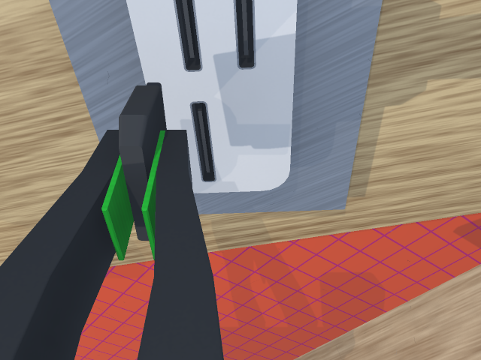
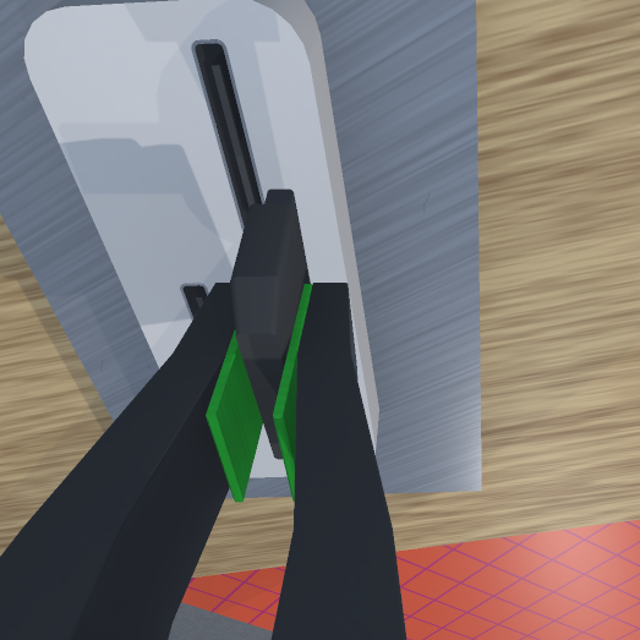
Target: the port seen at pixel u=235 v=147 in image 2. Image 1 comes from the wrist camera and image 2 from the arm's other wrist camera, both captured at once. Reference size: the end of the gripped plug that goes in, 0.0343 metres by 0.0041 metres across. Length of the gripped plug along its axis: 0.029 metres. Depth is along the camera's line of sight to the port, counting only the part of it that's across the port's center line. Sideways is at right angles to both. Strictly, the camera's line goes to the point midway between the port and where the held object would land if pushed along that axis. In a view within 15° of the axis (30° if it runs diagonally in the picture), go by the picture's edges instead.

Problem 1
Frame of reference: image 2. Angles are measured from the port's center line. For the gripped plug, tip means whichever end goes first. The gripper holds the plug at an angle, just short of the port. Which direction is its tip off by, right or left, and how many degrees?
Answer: Left, 4 degrees

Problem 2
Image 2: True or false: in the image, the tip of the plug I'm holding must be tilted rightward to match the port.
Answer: True

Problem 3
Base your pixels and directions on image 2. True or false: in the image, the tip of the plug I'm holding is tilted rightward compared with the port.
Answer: False

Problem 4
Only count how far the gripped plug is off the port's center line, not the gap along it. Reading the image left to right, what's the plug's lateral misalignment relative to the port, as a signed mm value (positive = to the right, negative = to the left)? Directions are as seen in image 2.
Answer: +17 mm

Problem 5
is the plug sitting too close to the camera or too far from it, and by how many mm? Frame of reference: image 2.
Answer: too far from the camera, 9 mm

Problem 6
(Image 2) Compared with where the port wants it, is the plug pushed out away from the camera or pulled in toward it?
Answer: Pushed out

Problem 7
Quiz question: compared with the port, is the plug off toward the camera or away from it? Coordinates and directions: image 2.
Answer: Away from it

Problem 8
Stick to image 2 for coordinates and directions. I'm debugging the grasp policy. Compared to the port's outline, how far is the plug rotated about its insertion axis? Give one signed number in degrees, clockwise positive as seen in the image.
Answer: 3°

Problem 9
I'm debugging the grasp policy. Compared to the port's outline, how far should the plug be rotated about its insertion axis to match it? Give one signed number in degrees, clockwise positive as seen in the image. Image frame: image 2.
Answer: -3°

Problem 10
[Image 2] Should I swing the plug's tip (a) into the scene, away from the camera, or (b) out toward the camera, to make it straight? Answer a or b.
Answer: a

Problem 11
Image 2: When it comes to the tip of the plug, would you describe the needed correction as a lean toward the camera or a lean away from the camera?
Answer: Away
